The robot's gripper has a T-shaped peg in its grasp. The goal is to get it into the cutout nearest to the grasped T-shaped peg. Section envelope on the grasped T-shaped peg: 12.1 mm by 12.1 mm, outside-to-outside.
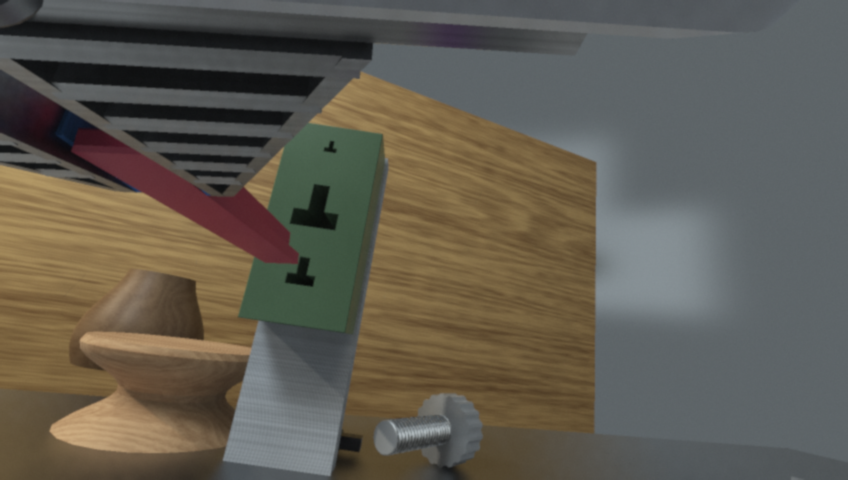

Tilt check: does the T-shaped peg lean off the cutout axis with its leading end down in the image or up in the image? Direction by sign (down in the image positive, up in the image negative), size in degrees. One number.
-1

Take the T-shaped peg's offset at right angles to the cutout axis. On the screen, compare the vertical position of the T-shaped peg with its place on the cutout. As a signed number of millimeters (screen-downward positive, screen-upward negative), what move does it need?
+3.1 mm

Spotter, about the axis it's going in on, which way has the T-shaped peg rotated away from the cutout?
Counterclockwise

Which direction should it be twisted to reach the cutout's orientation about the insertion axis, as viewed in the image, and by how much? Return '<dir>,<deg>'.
clockwise,7
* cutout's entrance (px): [302, 271]
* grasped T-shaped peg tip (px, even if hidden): [284, 248]
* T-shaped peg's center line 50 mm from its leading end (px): [226, 202]
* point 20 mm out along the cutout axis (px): [289, 262]
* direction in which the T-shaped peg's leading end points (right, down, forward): [-0.06, 0.27, 0.96]
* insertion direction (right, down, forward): [-0.05, 0.28, 0.96]
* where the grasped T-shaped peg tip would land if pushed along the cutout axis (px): [303, 264]
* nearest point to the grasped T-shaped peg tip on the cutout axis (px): [281, 256]
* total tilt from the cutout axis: 1°
